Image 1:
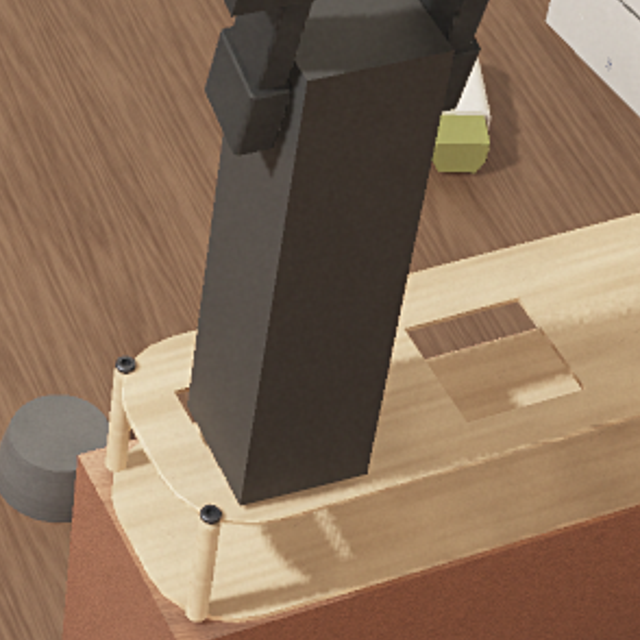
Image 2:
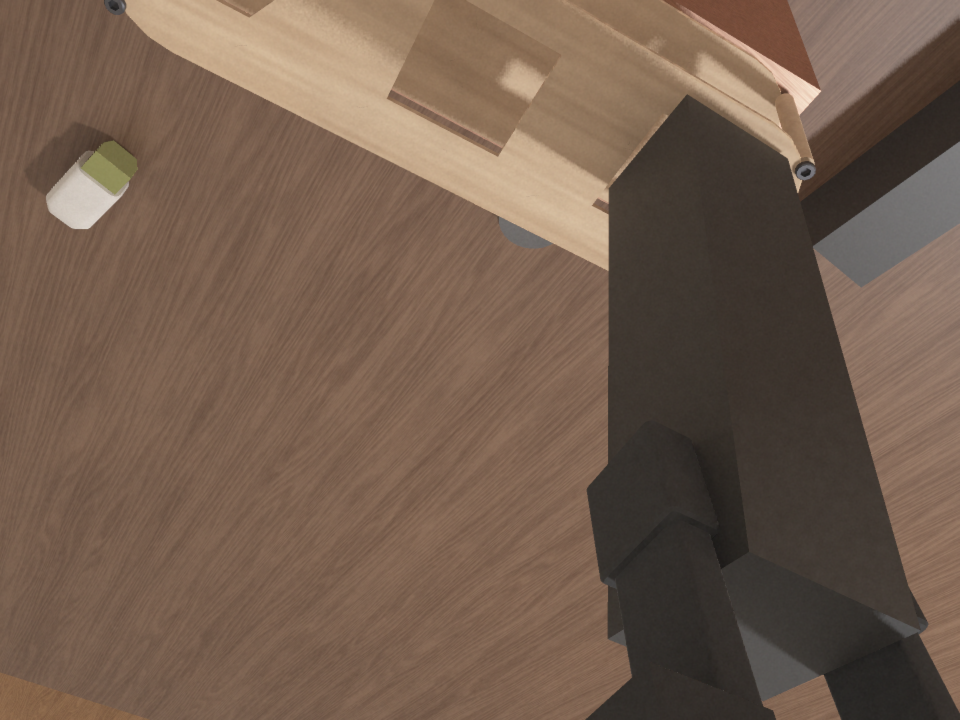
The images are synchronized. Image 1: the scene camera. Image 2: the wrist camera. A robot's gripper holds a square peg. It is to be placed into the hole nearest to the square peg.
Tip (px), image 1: [276, 439]
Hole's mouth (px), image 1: [264, 422]
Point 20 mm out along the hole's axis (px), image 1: [273, 361]
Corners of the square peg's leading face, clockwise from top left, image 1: [186, 405], [310, 376], [367, 474], [239, 506]
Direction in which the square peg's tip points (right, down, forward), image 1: [-0.05, 0.73, 0.68]
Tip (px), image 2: [695, 173]
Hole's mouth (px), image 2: [676, 189]
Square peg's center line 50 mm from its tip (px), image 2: [713, 305]
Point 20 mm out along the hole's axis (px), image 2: [681, 236]
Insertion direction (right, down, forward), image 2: [0.11, -0.70, 0.71]
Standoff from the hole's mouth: 2 mm
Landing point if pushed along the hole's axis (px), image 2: [695, 170]
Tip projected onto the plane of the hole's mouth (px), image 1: [275, 444]
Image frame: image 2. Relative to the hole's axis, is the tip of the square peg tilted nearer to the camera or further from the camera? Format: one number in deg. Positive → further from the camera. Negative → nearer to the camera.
0
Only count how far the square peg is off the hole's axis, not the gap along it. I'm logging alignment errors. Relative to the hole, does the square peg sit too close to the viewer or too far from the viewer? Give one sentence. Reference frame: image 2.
It sits too close to the viewer.
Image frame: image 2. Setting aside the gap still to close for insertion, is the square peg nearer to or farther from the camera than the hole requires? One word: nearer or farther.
nearer
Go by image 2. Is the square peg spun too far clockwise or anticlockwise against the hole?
clockwise
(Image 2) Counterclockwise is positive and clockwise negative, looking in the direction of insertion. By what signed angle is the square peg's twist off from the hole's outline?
-2°
